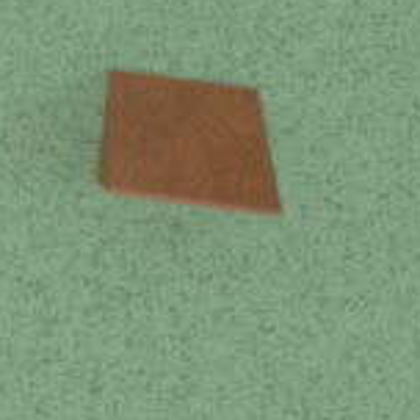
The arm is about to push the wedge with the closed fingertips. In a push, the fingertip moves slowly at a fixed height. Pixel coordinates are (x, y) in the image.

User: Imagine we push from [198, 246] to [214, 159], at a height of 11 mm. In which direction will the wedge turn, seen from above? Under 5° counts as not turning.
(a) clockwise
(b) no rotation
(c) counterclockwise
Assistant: c
